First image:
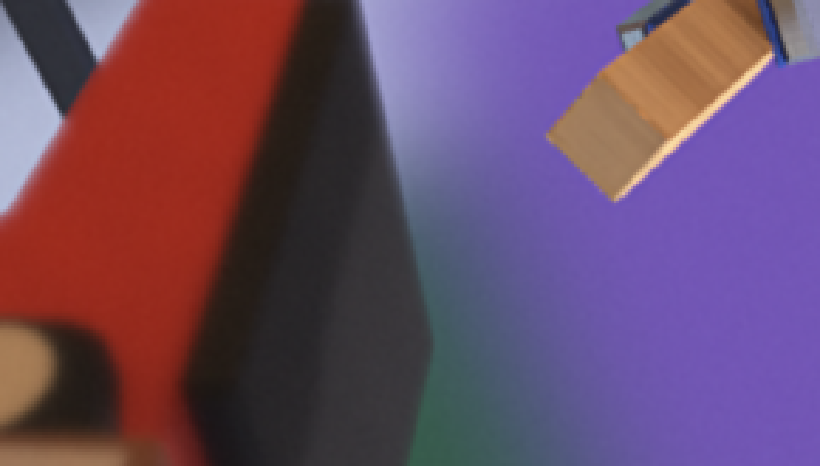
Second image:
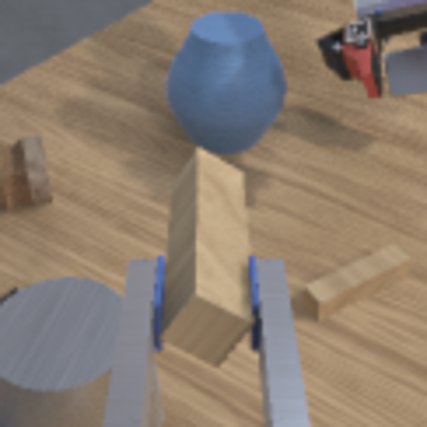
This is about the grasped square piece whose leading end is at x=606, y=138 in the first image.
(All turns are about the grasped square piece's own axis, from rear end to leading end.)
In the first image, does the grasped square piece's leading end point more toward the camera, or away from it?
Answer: Toward

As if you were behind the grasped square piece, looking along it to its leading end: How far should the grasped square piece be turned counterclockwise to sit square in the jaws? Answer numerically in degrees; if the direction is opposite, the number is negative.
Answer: +32

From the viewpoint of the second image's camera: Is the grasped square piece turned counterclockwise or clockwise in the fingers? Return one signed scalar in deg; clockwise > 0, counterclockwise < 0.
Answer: +32

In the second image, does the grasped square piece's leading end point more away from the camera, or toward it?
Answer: Away

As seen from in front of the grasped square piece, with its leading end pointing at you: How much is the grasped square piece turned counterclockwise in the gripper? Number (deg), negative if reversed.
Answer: +32
